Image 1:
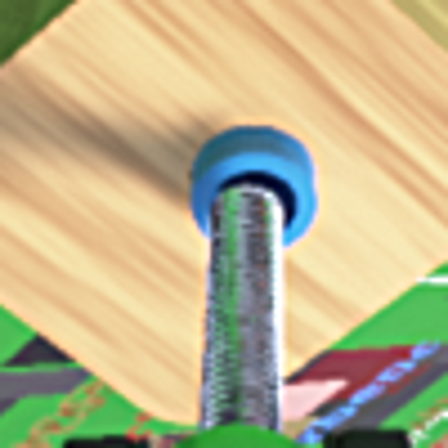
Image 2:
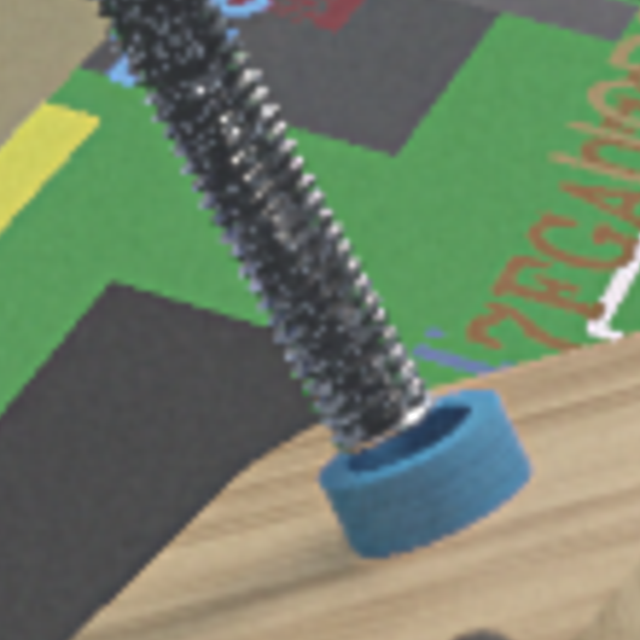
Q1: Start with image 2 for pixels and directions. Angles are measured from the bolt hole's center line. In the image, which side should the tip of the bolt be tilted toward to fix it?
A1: Left

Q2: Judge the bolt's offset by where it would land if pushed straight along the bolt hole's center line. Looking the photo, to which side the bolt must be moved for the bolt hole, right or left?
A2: Right
